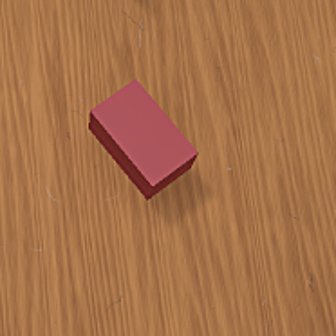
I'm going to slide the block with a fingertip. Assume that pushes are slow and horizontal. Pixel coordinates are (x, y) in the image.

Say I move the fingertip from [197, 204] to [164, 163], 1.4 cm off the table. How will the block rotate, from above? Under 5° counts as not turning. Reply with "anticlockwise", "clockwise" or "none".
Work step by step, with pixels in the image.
In the image, it goes mostly up.
The center of mass is at [141, 140].
The push's line passes through the center of mass.
Pushing up, through the center of mass, slides it with almost no turn.
Answer: none
